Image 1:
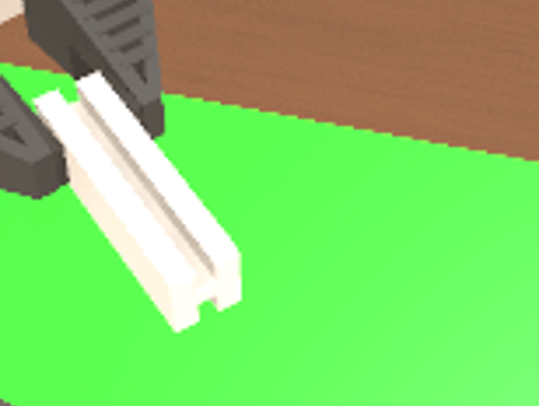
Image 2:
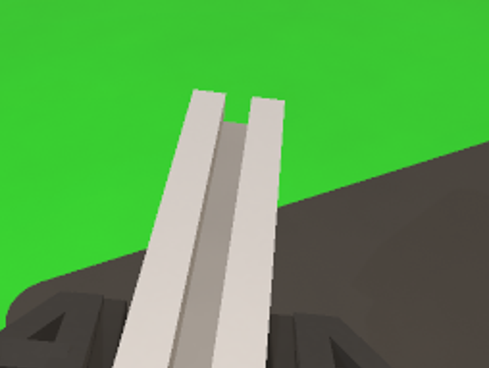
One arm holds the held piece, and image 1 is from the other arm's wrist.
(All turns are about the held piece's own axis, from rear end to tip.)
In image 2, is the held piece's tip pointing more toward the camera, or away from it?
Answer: away
